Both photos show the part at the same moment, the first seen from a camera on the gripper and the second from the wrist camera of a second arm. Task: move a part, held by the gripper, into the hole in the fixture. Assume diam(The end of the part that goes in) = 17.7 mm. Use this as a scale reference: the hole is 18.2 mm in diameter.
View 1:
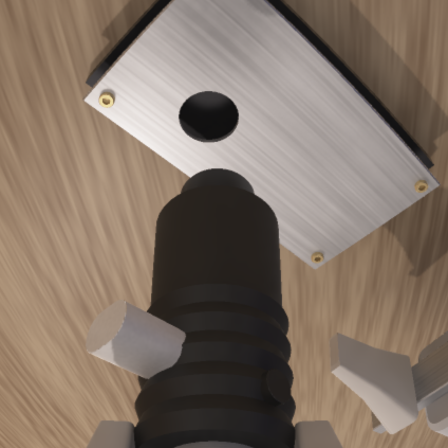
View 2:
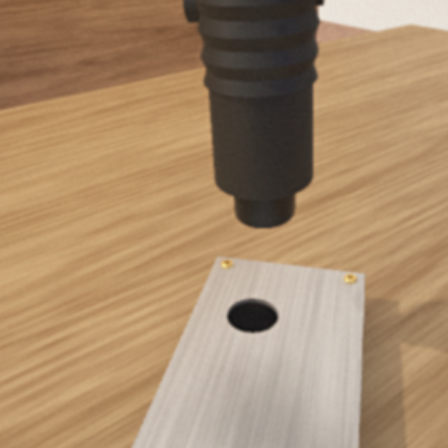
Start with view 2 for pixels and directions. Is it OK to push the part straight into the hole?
Not yet. Tilt the part's rear end 3° to the right, pivoting on its tip. Move the part 3.5 mm to the left and 0.7 mm away from the viewer. Then push it straight in.
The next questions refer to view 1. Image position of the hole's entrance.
(208, 117)
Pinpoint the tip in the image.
(217, 195)
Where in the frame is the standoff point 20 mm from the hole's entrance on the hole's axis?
(208, 155)
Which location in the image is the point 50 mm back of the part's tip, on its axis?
(215, 385)
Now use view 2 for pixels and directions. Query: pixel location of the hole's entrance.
(252, 315)
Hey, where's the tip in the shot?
(264, 213)
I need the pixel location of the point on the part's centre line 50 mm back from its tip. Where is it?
(258, 20)
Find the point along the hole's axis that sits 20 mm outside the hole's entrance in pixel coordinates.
(252, 268)
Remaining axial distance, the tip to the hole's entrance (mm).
40.4 mm
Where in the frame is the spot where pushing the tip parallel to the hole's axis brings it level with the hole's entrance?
(262, 316)
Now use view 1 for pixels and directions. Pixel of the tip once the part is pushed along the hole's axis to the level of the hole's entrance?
(216, 110)
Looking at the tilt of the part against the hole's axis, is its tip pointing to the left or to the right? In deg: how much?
right, 1°
